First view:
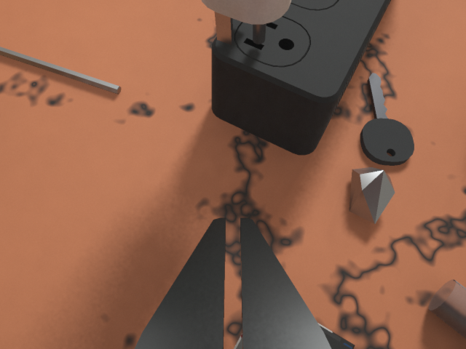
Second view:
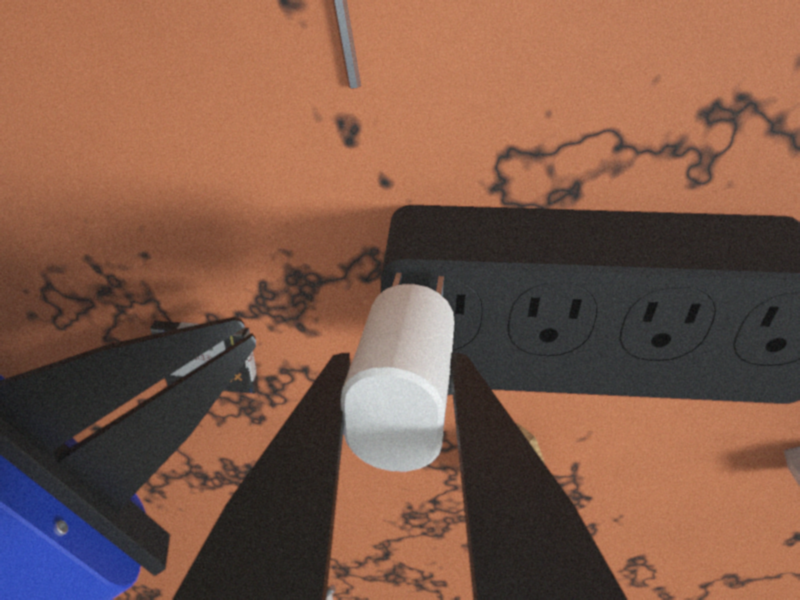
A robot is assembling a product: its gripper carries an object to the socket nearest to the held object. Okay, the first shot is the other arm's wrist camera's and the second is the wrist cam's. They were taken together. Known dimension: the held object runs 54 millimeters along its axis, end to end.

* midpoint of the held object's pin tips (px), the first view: (245, 35)
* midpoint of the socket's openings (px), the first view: (272, 38)
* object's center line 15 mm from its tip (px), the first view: (244, 3)
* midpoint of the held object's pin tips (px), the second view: (419, 297)
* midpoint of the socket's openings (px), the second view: (439, 316)
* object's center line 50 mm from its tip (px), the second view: (393, 414)
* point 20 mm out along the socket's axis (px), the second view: (439, 358)
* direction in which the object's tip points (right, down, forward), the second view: [0.15, -0.53, 0.83]
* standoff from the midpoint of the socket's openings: 2.6 mm
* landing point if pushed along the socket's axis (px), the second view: (419, 292)
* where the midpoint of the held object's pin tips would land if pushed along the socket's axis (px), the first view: (244, 40)
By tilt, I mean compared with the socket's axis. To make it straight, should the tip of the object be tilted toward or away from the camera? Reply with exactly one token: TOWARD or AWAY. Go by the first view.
TOWARD
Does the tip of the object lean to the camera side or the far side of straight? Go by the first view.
It leans to the far side, by 4°.
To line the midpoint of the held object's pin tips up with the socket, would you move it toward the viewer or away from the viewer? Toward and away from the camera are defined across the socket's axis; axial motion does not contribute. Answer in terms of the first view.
away
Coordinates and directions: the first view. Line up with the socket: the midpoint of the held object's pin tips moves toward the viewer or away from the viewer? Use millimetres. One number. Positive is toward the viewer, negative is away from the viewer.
-2.9
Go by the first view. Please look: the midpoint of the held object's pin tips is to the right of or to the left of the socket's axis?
left
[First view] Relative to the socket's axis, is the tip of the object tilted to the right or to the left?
right
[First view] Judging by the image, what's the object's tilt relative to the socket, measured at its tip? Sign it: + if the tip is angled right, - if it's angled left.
4°
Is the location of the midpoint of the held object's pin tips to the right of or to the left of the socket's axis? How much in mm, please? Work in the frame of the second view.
left, 6.4 mm
